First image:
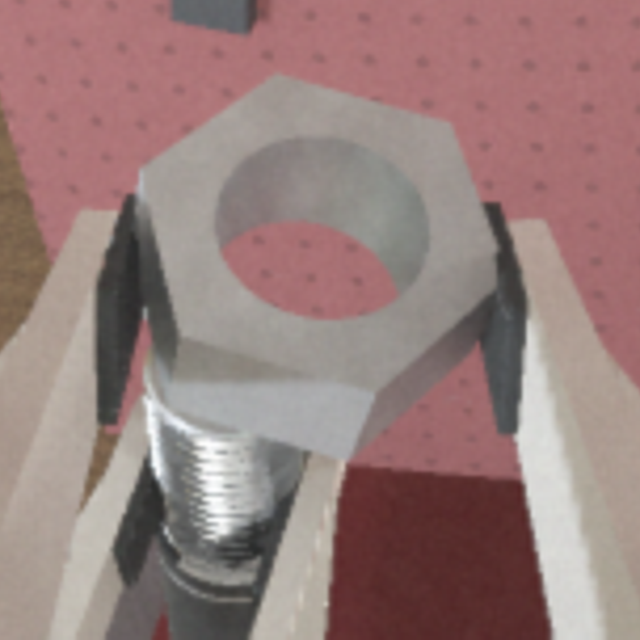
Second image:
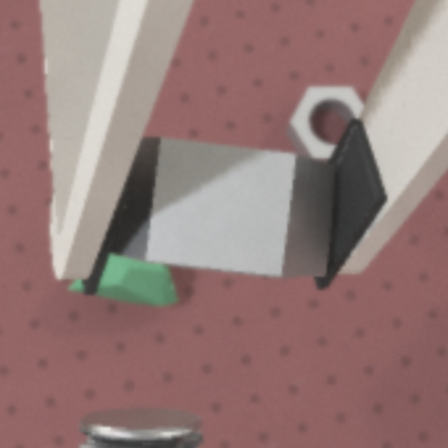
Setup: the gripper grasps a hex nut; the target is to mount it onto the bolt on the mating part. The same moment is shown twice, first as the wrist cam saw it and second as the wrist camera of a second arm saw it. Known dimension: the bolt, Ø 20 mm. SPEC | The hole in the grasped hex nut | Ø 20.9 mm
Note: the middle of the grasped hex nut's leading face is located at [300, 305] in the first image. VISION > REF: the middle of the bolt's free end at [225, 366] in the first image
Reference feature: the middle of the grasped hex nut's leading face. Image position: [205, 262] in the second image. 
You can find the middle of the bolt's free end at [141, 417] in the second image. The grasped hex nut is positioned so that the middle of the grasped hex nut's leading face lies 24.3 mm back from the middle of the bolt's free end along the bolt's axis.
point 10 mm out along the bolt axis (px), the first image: [224, 324]
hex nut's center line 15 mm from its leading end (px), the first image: [320, 235]
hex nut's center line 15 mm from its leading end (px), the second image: [217, 163]
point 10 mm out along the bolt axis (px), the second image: [141, 354]
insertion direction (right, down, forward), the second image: [0.00, 1.00, -0.06]
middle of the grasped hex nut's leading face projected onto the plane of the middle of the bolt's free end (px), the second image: [204, 421]
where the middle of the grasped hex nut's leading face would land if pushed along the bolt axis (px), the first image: [297, 411]
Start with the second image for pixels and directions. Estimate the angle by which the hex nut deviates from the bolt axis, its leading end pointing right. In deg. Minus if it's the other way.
-7
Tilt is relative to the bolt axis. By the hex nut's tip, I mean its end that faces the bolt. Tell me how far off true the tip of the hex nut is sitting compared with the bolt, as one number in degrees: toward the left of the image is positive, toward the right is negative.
7°
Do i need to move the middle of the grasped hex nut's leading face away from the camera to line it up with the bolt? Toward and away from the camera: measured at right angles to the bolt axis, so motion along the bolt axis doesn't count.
yes
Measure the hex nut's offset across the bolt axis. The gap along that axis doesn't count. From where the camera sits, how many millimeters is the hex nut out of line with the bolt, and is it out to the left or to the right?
10 mm, to the right
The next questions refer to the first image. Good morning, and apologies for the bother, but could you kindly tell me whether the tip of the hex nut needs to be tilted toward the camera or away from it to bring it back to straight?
Toward
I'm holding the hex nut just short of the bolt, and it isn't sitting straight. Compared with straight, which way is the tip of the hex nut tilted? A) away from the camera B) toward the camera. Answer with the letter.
A
